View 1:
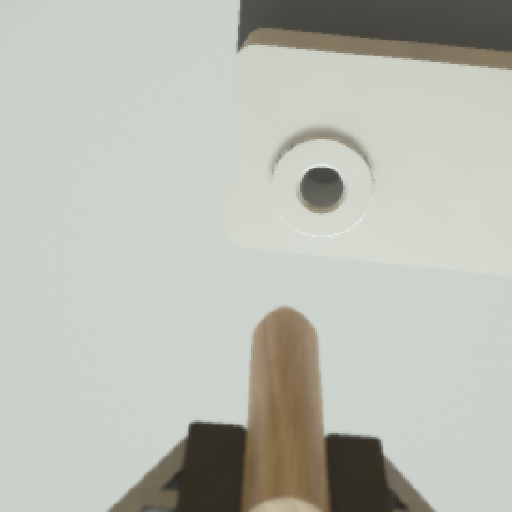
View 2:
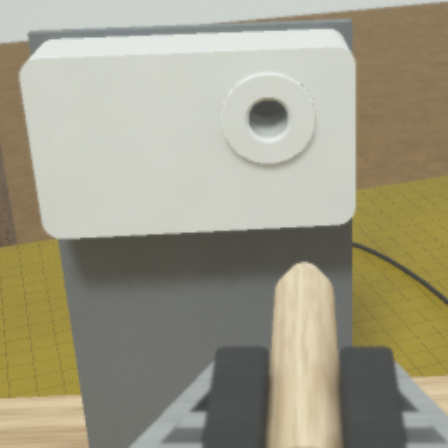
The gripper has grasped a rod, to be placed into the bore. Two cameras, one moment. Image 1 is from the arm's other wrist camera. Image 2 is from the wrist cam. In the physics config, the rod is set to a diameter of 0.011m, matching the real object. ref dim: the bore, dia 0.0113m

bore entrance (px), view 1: [321, 188]
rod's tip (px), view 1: [284, 322]
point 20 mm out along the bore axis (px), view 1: [318, 216]
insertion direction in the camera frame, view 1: [0.07, -0.40, 0.91]
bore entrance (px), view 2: [268, 120]
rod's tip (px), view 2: [304, 277]
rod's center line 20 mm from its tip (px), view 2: [304, 333]
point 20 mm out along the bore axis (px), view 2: [271, 143]
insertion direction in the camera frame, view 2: [-0.07, -0.39, 0.92]
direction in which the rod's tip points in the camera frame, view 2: [0.00, -0.40, 0.91]
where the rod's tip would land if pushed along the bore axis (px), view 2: [281, 134]
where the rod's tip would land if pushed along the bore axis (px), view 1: [309, 170]
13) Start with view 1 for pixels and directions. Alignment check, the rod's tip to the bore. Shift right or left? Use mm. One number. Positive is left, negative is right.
-3.7
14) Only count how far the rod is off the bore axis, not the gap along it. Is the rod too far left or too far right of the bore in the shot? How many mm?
Left, 3.7 mm
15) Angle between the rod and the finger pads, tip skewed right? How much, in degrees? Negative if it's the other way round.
0
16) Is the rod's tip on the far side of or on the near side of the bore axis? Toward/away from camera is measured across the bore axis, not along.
near side
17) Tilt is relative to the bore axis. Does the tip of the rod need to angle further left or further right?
Further right
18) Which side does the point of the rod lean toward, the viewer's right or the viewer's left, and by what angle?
The viewer's left, 4°
